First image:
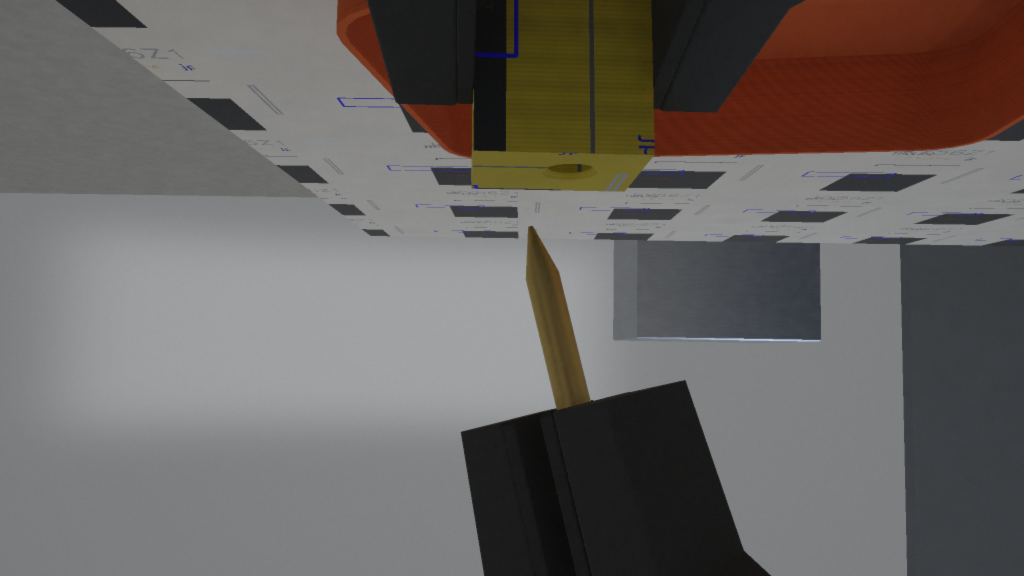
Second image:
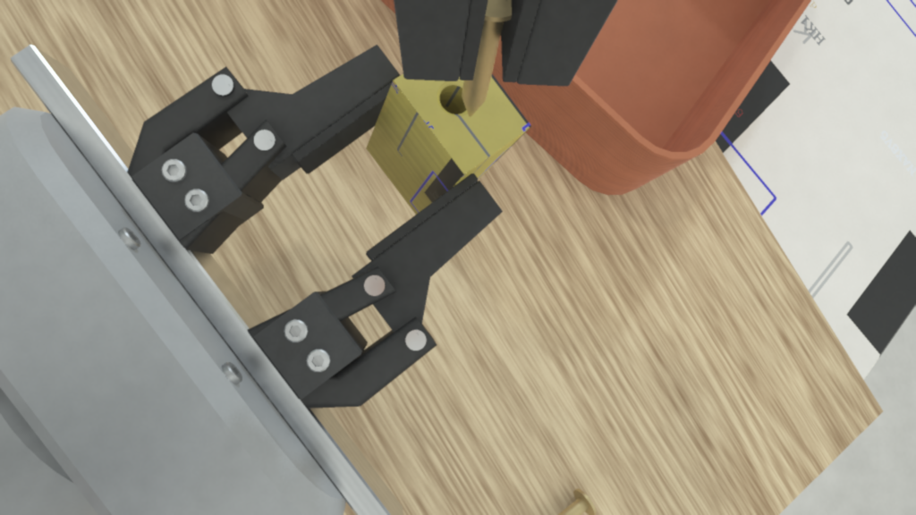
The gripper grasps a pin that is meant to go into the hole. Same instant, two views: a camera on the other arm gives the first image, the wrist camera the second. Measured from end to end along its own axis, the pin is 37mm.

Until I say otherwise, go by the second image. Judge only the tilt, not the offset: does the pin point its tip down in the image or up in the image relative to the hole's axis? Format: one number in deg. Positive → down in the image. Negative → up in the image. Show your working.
Tip at (470, 115)
30 mm back along its center line: (489, 17)
If it were straight, that would be at (521, 45)
The difference has a component of 27.1 px up in the image
At about 5.71 px/mm, that's 27.1 / 5.71 = 4.7 mm
Its rear end leans asin(4.7 / 30) = 9° that way, so its tip points down in the image
Answer: +9
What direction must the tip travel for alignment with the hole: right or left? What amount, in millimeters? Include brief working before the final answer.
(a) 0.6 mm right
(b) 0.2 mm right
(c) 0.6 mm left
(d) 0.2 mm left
Tip at (470, 115), hole at (455, 98)
Gap along the axis ≈ 9.3 mm
Pushed straight in, it lands at (458, 131)
Its miss has a component of 2.8 px right
Scale that way ≈ 4.5 px/mm
Offset = 2.8 / 4.5 = 0.6 mm
Answer: c
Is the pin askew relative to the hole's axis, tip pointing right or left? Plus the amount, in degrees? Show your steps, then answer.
Tip at (470, 115)
30 mm back along its center line: (489, 17)
If it were straight, that would be at (521, 45)
The difference has a component of 29.8 px left
At about 5.93 px/mm, that's 29.8 / 5.93 = 5.0 mm
Its rear end leans asin(5.0 / 30) = 10° that way, so its tip points right
Answer: Right, 10°
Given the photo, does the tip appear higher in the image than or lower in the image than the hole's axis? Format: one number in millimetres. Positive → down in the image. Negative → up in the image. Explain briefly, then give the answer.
Tip at (470, 115), hole at (455, 98)
Gap along the axis ≈ 9.3 mm
Pushed straight in, it lands at (458, 131)
Its miss has a component of 32.9 px down in the image
Scale that way ≈ 4.37 px/mm
Offset = 32.9 / 4.37 = 7.5 mm
Answer: +7.5
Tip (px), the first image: (530, 226)
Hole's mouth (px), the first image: (569, 171)
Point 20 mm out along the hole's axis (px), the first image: (570, 305)
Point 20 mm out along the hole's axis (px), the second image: (482, 56)
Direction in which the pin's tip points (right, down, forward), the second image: [-0.09, 0.34, 0.94]
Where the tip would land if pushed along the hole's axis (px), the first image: (530, 162)
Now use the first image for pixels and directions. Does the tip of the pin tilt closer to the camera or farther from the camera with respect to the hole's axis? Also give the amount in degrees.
0°
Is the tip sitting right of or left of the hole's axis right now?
Left
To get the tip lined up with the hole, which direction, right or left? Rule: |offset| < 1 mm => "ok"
Right
